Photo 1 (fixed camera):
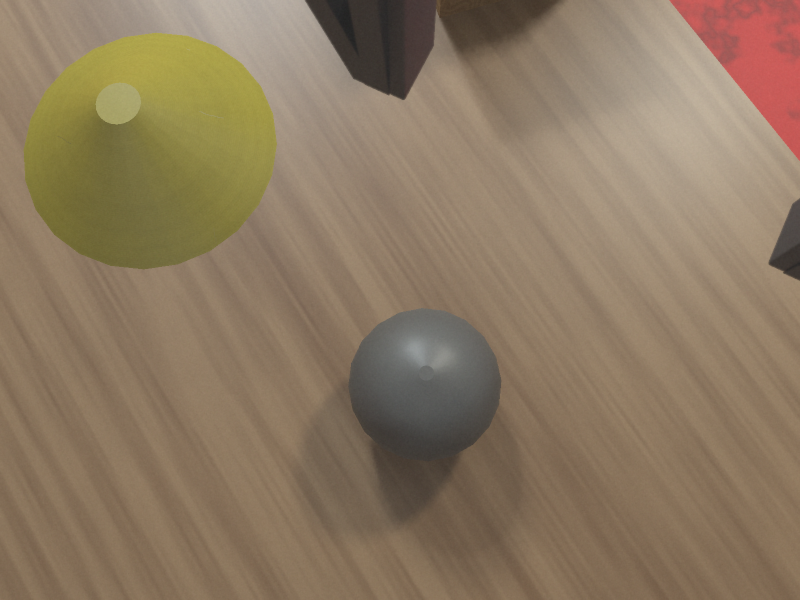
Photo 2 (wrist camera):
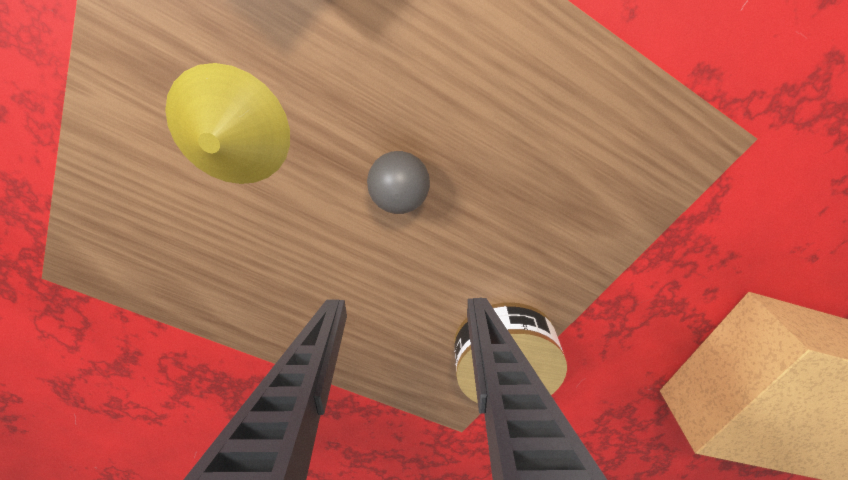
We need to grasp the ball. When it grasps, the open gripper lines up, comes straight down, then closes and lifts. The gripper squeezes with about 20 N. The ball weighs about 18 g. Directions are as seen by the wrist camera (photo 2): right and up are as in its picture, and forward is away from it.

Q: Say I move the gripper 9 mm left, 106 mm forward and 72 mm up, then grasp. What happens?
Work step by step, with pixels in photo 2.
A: Open fingertips: [364, 157] and [434, 156]
Their height above the table: 24 mm
Way in: clear.
The fingers overlap it by 7 mm from their tips.
They only catch its edge, so the first finger pushes it aside.
Answer: A finger catches its edge, and pushes it aside.
